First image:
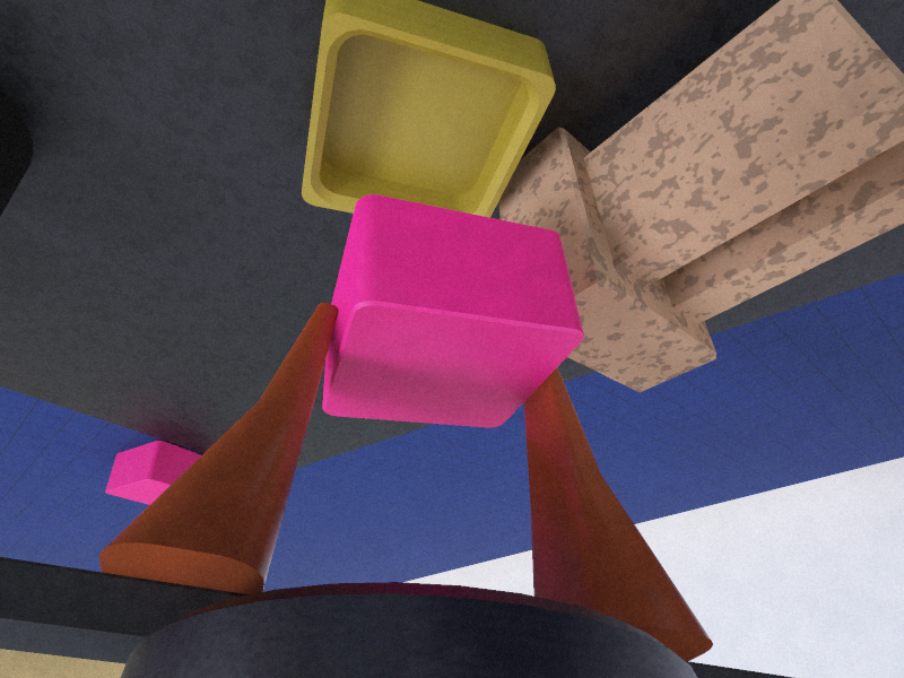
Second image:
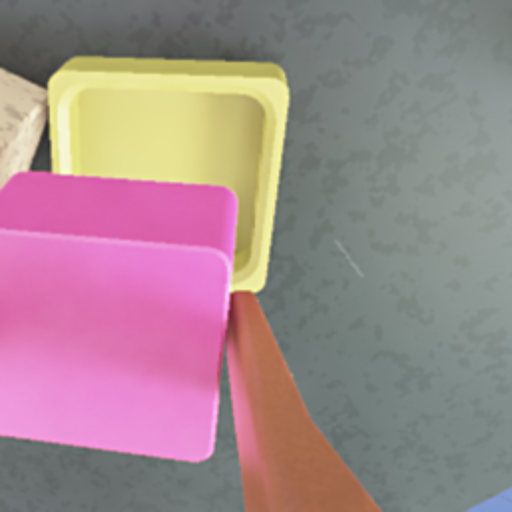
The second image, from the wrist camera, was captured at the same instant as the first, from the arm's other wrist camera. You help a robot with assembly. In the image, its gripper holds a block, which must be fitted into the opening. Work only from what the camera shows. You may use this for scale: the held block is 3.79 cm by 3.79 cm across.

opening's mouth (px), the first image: [418, 147]
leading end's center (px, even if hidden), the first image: [436, 279]
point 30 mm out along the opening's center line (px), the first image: [420, 238]
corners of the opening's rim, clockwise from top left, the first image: [341, 32], [538, 90], [471, 226], [316, 195]
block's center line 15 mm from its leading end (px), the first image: [440, 343]
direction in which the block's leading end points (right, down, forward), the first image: [-0.07, -0.84, 0.54]
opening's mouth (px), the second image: [162, 189]
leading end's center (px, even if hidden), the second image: [119, 279]
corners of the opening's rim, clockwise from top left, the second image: [65, 89], [269, 97], [249, 279], [72, 266]
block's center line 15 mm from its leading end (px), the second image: [102, 326]
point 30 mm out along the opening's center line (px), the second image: [144, 249]
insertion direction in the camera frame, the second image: [0.17, -0.51, 0.84]
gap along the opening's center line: 40.8 mm
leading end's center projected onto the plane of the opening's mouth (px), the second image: [148, 190]
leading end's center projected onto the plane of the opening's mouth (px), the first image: [430, 148]
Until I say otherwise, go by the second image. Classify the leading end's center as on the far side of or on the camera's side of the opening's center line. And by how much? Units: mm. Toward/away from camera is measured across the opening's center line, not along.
far side, 1.2 mm
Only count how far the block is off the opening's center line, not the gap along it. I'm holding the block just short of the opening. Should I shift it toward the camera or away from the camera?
I should shift it toward the camera.
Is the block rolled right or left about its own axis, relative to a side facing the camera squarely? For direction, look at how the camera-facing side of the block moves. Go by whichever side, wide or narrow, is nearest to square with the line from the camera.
left
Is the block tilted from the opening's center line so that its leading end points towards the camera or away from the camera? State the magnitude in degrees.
towards, 0.4 degrees
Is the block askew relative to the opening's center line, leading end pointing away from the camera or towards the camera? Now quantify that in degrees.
towards, 0.4 degrees
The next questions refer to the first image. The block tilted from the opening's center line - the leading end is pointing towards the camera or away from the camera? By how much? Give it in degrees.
towards, 0.2 degrees
